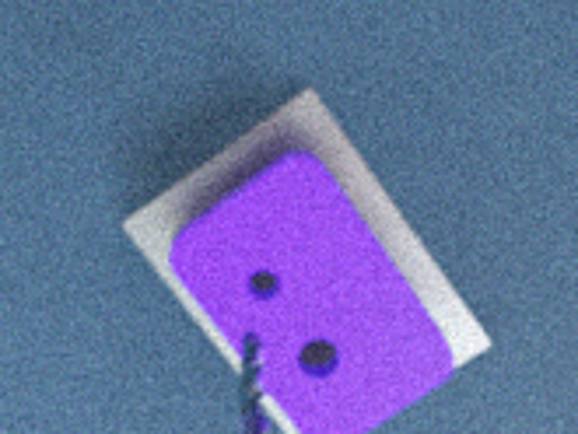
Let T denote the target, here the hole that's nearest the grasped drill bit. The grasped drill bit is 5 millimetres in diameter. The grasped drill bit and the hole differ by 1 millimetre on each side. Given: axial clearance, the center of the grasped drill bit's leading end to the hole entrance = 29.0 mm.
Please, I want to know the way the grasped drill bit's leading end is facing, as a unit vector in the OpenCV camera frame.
[0.01, -0.33, 0.94]
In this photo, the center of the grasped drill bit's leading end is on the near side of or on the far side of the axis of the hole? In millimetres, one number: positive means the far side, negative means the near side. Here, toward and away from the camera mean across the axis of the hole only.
1.6
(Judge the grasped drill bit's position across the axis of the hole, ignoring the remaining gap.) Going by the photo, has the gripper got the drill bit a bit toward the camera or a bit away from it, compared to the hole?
A bit away from the camera, 1.6 mm.
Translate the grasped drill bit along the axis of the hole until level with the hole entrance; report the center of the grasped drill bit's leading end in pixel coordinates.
(253, 293)
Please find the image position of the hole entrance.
(263, 285)
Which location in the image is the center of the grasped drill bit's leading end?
(254, 338)
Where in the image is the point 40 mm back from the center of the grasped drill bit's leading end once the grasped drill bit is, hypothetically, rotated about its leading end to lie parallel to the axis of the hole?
(256, 424)
